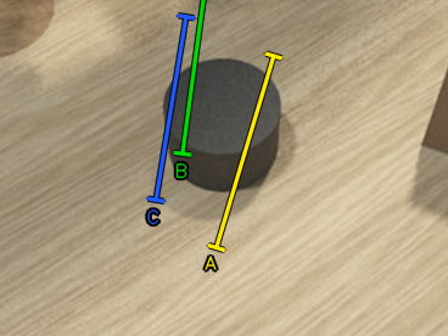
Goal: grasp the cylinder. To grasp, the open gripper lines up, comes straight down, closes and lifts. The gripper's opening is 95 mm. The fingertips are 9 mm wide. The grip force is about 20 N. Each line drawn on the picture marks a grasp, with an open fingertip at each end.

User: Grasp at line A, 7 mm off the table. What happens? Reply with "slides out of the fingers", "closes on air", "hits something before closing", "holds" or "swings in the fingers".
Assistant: holds
